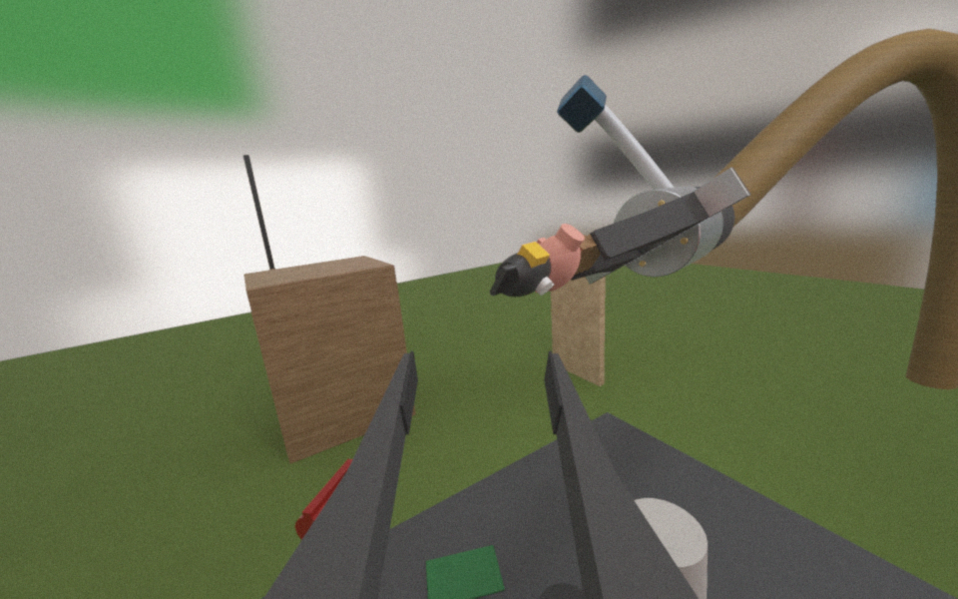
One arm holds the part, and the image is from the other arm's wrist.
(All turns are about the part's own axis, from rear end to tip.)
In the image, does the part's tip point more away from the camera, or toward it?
toward
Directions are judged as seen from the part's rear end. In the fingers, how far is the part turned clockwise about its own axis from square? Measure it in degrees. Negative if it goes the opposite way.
21
